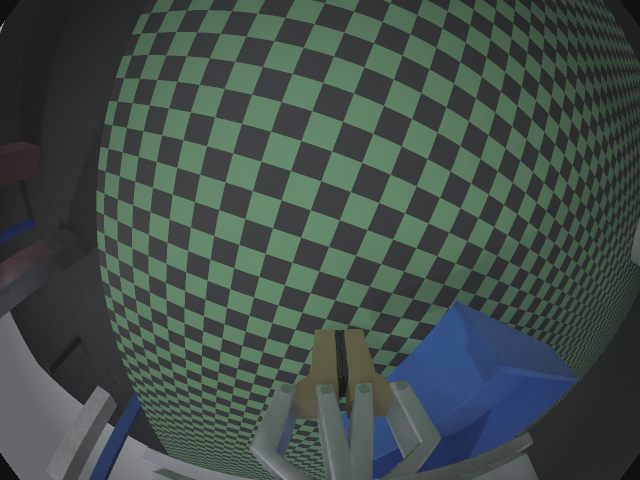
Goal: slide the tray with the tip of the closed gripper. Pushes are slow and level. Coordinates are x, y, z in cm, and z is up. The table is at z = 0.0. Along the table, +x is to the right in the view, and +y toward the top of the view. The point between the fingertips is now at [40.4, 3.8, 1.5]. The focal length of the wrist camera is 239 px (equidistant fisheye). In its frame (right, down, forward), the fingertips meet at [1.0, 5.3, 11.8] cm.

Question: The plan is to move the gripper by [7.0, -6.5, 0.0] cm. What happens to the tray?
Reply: It slides along with almost no turn.

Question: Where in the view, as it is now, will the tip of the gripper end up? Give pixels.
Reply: [427, 392]

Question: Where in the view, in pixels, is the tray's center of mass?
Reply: [462, 410]

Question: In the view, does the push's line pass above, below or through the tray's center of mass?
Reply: Through it
